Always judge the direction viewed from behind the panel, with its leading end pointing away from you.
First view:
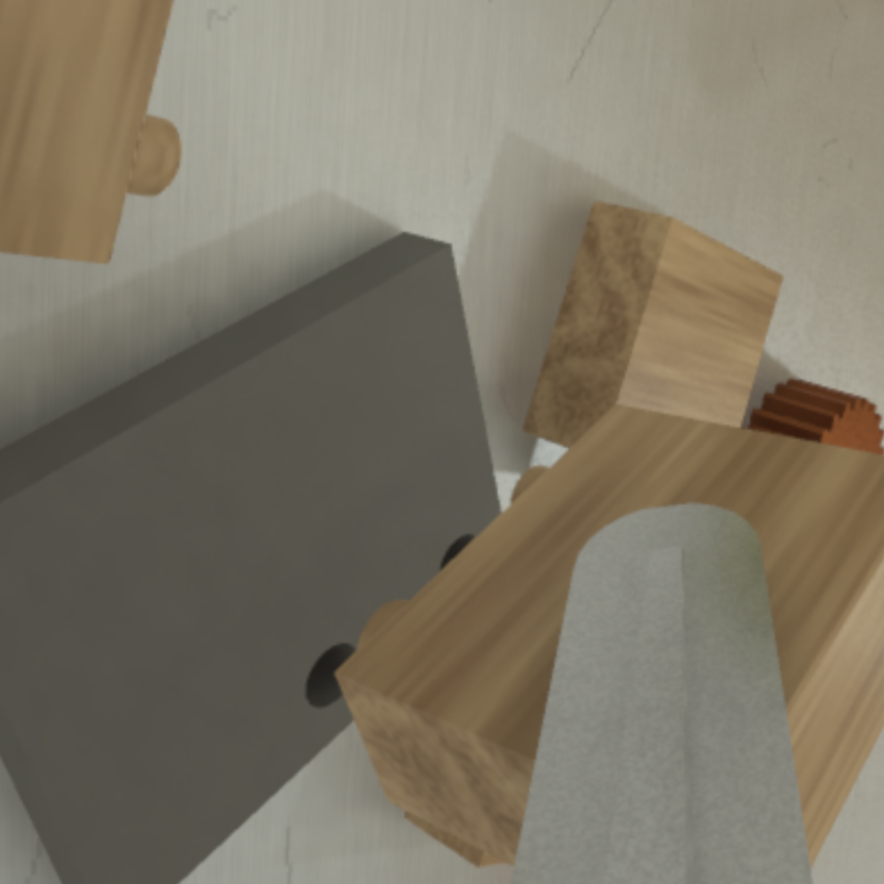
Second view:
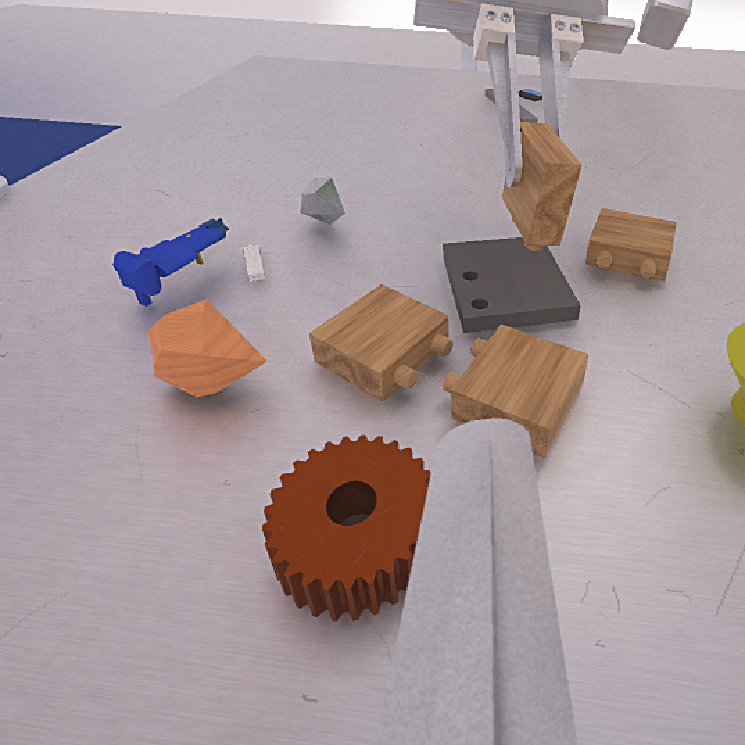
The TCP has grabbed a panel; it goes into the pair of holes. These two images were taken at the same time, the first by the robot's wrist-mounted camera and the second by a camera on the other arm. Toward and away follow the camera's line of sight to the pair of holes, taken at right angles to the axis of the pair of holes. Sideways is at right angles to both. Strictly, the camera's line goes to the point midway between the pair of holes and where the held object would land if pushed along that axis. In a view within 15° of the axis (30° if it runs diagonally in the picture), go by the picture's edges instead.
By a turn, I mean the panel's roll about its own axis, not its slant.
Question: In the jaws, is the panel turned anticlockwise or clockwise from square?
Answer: Anticlockwise
